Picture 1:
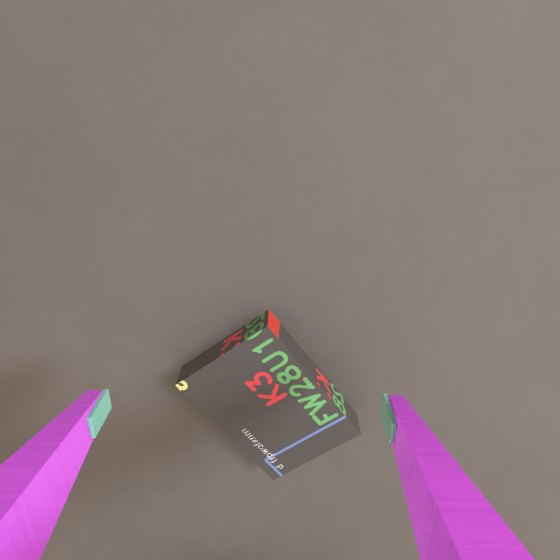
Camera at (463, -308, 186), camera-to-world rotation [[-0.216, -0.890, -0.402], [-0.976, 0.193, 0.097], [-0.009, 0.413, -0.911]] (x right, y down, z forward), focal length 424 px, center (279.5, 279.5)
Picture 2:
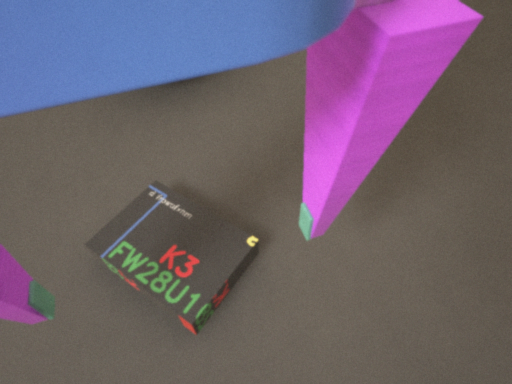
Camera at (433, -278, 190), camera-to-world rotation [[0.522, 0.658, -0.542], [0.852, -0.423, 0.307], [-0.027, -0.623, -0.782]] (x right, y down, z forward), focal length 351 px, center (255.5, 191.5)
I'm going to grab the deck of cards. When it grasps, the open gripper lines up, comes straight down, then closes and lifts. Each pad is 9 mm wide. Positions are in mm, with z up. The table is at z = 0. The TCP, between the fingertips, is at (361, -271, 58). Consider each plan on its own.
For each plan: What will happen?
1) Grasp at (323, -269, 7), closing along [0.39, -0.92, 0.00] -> It's held firmly, and lifts cleanly.
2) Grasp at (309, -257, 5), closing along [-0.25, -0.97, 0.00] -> A finger hits the deck of cards on the way in.
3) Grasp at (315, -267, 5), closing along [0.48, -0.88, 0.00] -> It's held firmly, and lifts cleanly.
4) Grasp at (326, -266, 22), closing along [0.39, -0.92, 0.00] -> The fingers miss it, and close on air.
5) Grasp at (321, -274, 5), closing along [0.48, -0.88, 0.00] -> It's held firmly, and lifts cleanly.
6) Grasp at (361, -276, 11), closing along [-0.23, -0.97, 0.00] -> A finger catches its edge, and pushes it aside.
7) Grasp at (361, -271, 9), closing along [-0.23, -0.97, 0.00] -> It slips out as the fingers close.
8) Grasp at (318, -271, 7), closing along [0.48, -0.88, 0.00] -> It's held firmly, and lifts cleanly.
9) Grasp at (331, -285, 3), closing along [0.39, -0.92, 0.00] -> It's held firmly, and lifts cleanly.
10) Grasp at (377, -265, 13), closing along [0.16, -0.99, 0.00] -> The fingers miss it, and close on air.
